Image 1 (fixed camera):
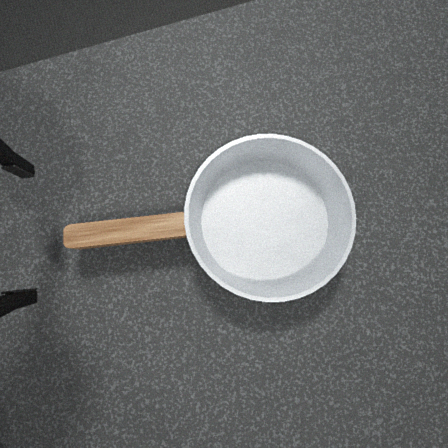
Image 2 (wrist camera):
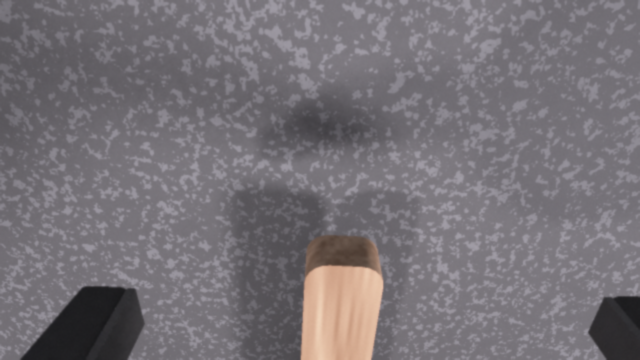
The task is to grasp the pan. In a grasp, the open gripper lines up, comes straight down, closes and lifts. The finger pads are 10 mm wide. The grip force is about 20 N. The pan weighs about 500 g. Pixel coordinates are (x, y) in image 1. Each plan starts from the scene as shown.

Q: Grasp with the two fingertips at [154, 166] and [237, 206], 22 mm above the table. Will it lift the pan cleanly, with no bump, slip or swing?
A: No.

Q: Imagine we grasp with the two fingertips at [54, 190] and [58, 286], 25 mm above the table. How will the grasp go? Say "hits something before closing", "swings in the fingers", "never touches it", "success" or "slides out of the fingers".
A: never touches it
